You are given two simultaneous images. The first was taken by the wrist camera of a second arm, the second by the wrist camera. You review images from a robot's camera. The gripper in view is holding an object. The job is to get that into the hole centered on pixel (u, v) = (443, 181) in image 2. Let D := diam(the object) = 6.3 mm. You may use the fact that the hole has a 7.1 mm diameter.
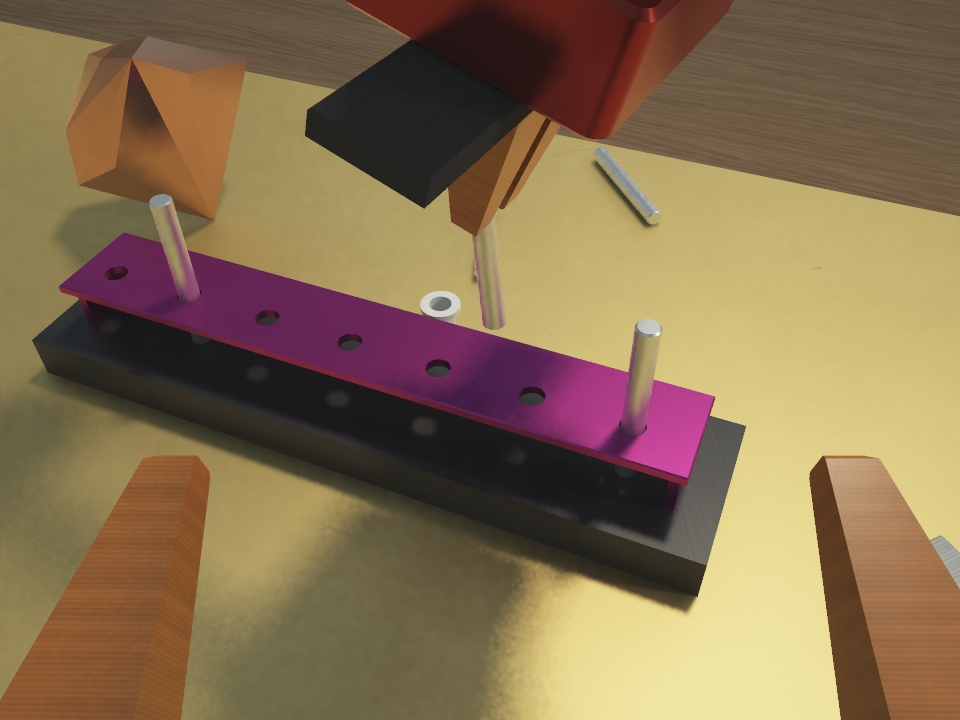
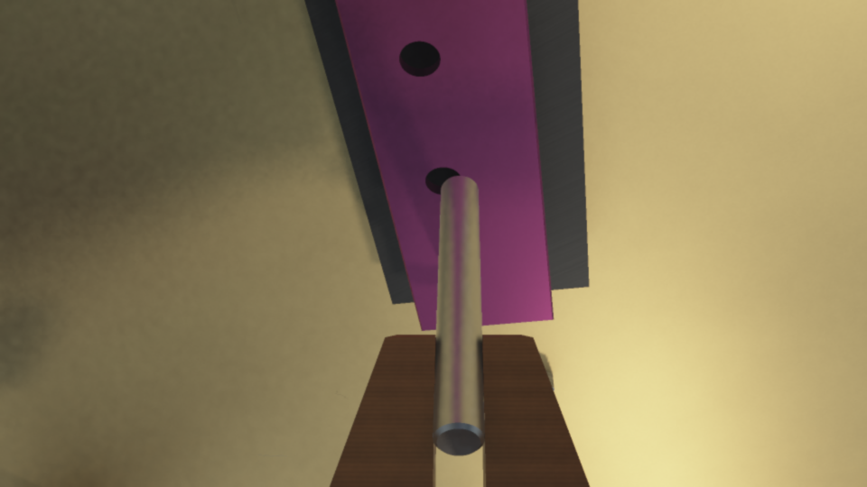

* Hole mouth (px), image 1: [532, 395]
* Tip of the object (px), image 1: [494, 323]
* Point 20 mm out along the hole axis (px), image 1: [534, 340]
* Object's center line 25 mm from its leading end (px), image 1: [485, 243]
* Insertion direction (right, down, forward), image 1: [0.01, 0.72, 0.69]
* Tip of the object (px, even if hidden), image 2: [459, 189]
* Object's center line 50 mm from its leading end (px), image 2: [458, 428]
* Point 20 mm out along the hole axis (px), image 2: [442, 255]
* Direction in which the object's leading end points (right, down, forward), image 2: [0.03, -0.64, 0.77]
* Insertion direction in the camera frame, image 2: [0.02, -0.71, 0.71]
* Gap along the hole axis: 17.5 mm
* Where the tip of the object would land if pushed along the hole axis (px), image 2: [459, 126]
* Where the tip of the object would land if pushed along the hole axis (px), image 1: [494, 371]
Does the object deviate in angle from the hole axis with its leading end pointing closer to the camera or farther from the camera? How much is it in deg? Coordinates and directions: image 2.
Farther, 6 degrees
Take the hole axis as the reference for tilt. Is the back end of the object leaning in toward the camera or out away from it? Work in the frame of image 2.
toward
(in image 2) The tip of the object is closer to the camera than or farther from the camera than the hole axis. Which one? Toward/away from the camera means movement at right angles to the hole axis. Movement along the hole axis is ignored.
Closer
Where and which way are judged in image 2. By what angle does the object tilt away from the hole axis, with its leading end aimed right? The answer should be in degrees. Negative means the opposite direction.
0
